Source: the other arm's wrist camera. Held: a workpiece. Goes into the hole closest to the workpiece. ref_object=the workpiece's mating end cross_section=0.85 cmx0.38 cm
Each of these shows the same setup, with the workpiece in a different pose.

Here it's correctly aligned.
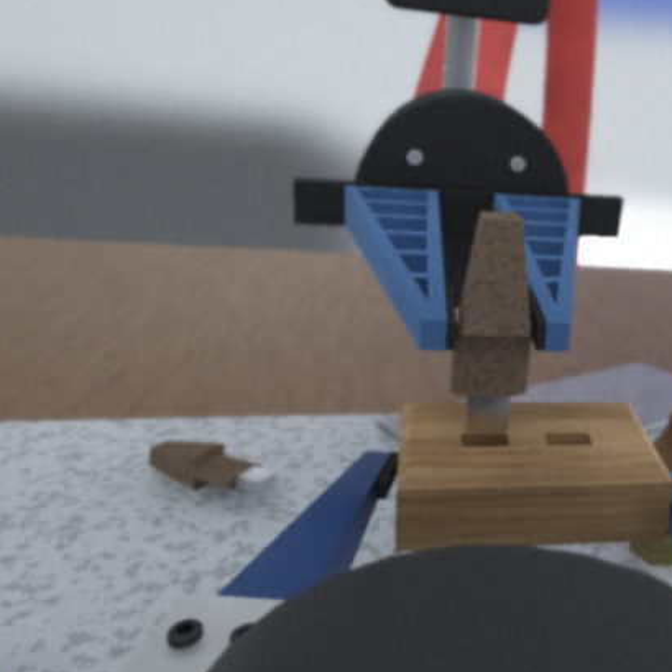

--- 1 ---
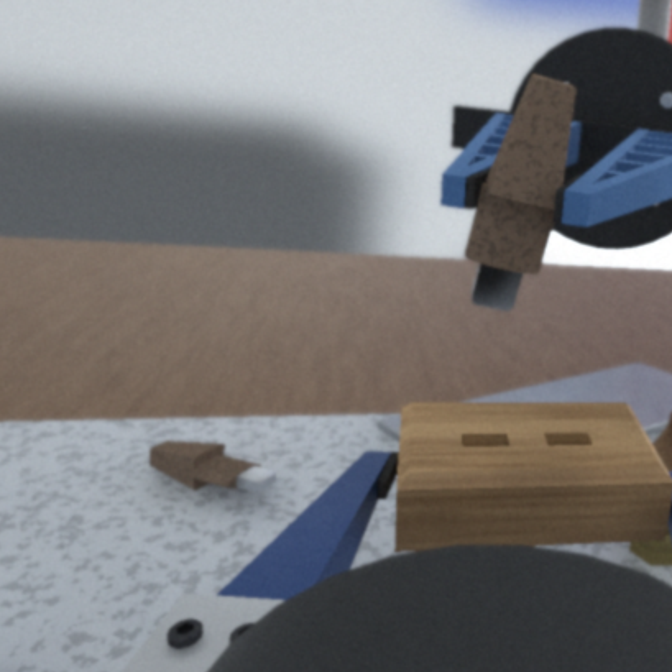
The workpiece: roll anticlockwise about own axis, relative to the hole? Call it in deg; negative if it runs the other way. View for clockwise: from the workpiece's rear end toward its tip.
-2

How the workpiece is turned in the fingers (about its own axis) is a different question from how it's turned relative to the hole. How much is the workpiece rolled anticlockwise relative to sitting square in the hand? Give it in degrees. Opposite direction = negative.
22

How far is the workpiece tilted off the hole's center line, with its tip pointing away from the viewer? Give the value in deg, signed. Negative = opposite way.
3

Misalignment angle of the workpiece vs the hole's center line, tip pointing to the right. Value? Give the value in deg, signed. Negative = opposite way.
-11

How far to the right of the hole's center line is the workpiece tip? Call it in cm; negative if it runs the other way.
-0.09
